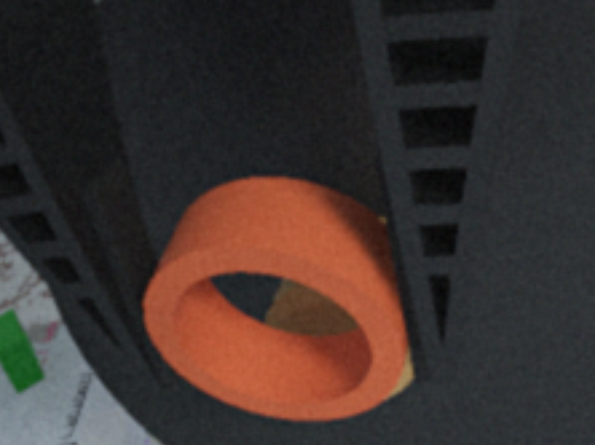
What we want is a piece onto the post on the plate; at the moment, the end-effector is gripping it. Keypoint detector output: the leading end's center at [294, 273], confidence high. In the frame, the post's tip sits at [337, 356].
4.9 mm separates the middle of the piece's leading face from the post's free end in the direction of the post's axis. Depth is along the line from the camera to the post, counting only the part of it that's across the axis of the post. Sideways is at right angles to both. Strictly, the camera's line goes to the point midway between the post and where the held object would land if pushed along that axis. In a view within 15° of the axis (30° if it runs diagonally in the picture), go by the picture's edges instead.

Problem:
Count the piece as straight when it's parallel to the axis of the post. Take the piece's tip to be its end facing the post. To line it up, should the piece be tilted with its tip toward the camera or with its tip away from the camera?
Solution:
Tilt it 10° with its tip away from the camera.
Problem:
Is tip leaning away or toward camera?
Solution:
toward
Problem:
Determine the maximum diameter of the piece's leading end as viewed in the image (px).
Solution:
251 px
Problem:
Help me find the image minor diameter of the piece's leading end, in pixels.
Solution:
167 px
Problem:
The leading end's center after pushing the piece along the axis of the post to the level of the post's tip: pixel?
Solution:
[305, 250]
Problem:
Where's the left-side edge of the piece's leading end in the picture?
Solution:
[175, 236]
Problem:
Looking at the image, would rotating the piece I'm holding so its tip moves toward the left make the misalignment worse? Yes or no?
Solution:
Yes
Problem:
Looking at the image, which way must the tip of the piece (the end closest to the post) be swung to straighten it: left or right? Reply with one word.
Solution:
right
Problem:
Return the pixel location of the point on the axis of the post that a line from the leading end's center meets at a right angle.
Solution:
[329, 380]
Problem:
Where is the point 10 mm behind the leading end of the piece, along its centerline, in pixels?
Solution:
[272, 338]
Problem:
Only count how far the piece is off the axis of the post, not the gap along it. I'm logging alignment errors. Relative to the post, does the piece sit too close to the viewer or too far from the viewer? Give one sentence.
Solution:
It sits too close to the viewer.
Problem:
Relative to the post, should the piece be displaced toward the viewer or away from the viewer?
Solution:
Away from the viewer
